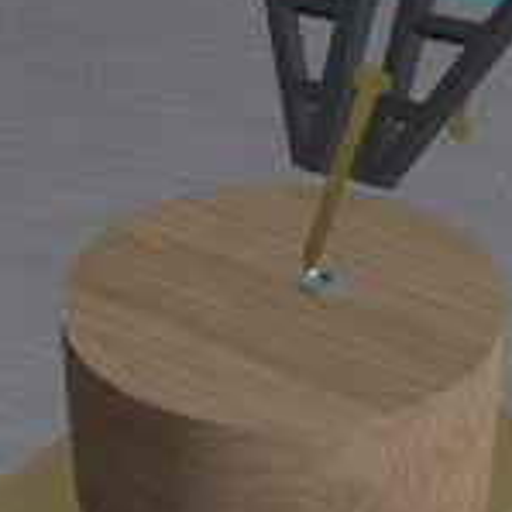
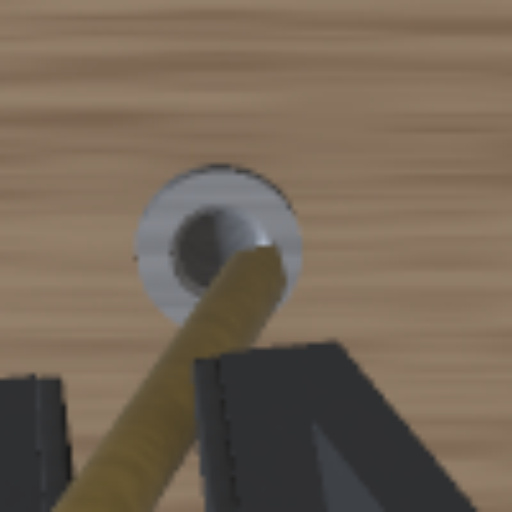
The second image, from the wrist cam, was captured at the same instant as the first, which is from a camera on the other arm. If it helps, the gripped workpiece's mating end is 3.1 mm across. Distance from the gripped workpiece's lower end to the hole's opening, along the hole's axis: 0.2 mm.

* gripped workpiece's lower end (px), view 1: [305, 272]
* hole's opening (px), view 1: [318, 276]
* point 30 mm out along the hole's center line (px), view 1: [321, 130]
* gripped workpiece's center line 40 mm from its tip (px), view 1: [366, 96]
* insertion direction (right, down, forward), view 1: [-0.02, 0.89, 0.46]
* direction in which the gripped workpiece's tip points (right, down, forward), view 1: [-0.26, 0.79, 0.56]
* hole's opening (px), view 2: [219, 253]
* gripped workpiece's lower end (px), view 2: [274, 248]
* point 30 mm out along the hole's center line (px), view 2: [262, 501]
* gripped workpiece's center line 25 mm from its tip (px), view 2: [143, 449]
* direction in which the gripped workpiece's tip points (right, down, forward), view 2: [0.24, -0.08, 0.97]
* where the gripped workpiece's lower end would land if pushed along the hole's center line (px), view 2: [274, 247]
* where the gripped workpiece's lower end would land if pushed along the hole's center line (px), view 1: [305, 273]
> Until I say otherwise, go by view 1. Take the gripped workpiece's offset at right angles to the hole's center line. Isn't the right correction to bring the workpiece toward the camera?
Yes
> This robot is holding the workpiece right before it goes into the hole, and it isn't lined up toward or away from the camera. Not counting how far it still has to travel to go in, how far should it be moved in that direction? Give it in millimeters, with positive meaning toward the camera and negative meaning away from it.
+1 mm
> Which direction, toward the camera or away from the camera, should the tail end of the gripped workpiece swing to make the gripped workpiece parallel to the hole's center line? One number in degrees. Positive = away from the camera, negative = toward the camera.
8
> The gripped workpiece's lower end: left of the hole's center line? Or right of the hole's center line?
left
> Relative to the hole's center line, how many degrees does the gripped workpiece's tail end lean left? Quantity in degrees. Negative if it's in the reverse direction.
-14
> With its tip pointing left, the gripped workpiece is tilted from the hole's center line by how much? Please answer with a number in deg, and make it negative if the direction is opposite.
14
